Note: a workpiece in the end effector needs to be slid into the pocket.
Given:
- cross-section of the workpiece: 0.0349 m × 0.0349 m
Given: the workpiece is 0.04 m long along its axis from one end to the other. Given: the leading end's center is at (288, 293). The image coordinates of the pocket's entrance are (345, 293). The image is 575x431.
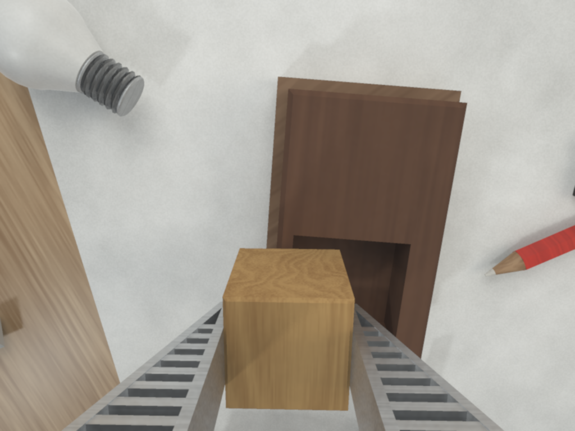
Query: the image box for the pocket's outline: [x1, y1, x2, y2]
[284, 235, 410, 347]
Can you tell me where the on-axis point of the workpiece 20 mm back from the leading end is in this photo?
(288, 321)
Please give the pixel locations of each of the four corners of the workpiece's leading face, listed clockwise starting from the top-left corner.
(242, 249), (336, 251), (332, 334), (244, 333)
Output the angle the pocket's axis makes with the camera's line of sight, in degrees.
27
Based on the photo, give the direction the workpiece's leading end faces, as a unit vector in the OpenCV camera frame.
[0.02, -0.26, 0.97]
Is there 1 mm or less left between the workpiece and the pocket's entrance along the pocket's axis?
yes
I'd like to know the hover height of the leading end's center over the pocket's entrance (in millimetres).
0
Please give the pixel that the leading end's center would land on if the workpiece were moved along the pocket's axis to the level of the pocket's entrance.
(288, 293)
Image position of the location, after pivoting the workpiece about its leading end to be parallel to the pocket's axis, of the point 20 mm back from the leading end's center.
(288, 321)
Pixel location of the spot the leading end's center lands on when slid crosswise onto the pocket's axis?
(345, 293)
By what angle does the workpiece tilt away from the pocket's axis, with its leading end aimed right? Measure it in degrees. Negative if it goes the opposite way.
0
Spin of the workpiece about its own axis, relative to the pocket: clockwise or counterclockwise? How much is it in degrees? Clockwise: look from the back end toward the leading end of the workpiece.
4 deg counterclockwise
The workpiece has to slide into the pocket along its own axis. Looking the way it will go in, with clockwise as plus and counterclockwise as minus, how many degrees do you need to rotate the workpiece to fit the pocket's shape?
+4°
